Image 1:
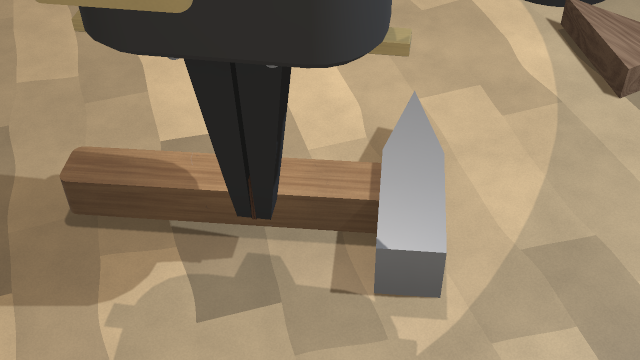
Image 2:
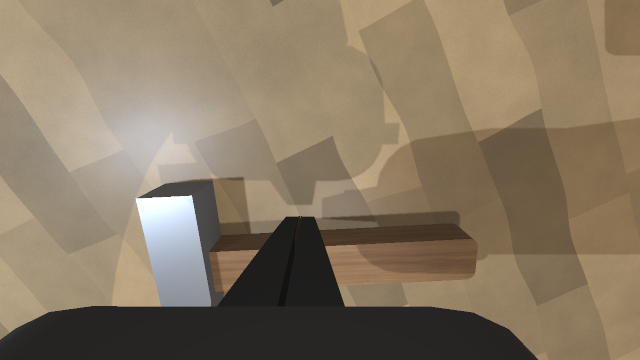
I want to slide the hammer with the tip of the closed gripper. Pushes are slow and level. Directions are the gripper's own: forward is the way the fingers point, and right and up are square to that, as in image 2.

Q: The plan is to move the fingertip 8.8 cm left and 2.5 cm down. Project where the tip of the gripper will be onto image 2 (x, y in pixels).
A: (142, 268)

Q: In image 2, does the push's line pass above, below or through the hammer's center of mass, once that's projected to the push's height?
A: Above it

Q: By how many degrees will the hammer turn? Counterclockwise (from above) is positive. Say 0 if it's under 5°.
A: 33
